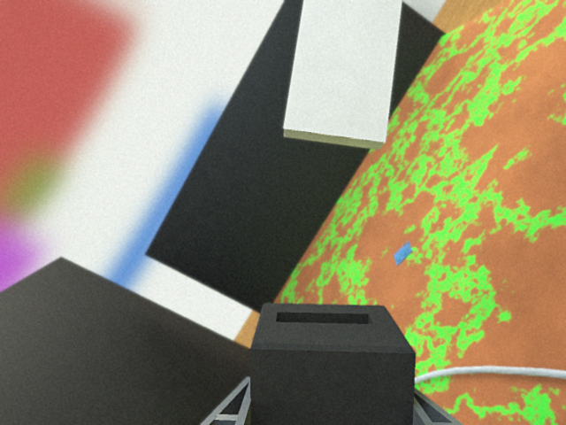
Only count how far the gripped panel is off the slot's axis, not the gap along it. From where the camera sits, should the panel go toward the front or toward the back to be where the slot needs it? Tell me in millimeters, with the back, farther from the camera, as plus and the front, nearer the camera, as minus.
+4.4 mm
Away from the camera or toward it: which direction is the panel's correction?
Away from the camera.
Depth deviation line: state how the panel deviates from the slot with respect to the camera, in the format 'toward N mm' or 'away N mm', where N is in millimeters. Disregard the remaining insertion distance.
toward 4.4 mm
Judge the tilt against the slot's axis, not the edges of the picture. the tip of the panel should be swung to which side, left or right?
right
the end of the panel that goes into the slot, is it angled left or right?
left
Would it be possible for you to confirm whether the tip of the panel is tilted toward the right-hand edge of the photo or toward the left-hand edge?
It is tilted toward the left-hand edge.
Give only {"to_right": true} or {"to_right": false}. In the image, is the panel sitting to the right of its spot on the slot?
{"to_right": true}
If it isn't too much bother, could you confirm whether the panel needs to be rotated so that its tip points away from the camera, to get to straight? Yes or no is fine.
Yes
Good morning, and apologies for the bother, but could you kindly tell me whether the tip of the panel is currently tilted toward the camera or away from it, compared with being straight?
Toward
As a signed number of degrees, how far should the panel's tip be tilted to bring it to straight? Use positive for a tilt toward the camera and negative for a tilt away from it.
-15°
